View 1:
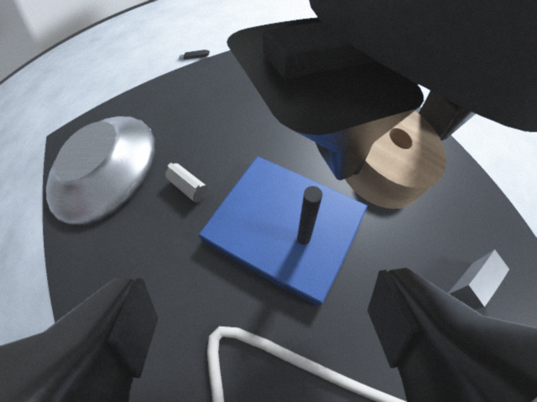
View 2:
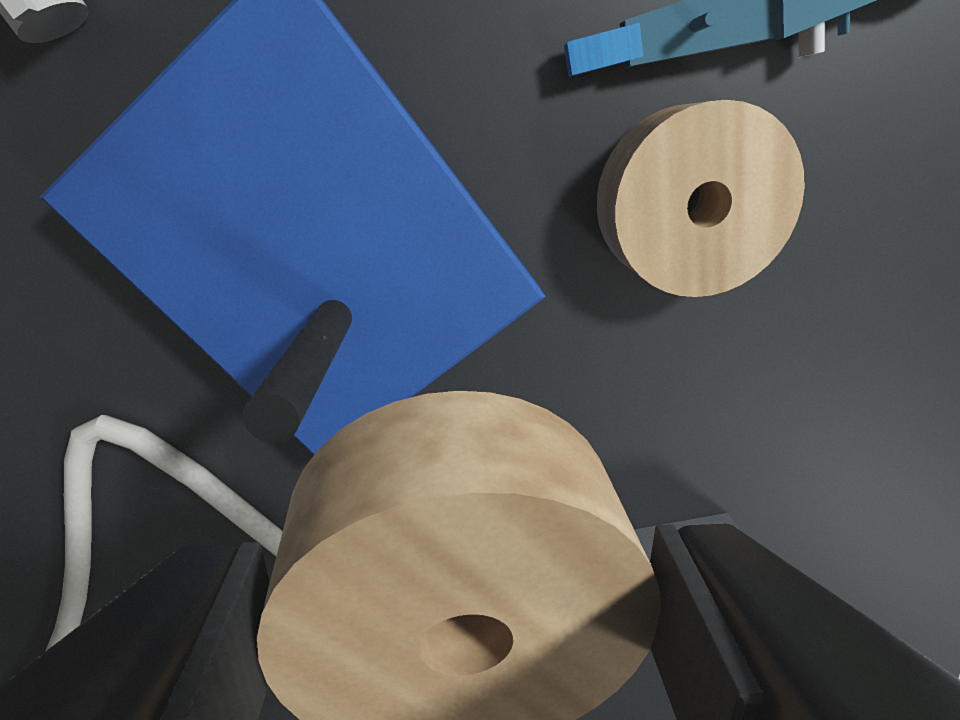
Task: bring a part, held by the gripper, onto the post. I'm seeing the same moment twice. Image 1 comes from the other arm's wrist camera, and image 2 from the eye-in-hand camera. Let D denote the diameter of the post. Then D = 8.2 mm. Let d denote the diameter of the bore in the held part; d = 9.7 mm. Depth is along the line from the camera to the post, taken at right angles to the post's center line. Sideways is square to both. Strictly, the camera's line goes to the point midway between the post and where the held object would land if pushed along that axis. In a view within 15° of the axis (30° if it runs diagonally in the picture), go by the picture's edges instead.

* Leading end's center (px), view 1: (382, 163)
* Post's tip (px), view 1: (313, 193)
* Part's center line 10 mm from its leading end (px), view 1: (393, 149)
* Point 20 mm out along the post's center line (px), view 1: (318, 165)
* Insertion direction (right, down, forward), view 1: [0.03, 0.51, 0.86]
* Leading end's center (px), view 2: (453, 525)
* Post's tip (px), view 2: (271, 418)
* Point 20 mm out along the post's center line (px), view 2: (220, 499)
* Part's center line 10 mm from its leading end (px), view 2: (460, 590)
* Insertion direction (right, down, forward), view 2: [-0.05, -0.38, 0.92]
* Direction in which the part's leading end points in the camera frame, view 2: [-0.11, -0.48, 0.87]
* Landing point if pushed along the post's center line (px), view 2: (452, 455)
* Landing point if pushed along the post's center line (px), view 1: (371, 186)
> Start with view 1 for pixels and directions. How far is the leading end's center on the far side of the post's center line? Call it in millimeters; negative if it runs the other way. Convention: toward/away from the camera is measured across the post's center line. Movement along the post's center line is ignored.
14.9
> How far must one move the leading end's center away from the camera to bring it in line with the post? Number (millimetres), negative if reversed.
-14.9
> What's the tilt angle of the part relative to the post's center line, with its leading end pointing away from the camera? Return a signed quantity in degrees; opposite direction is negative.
2
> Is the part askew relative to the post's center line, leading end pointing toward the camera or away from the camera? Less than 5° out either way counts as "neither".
neither
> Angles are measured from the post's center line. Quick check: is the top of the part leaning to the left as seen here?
No.
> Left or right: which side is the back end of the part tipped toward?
Right
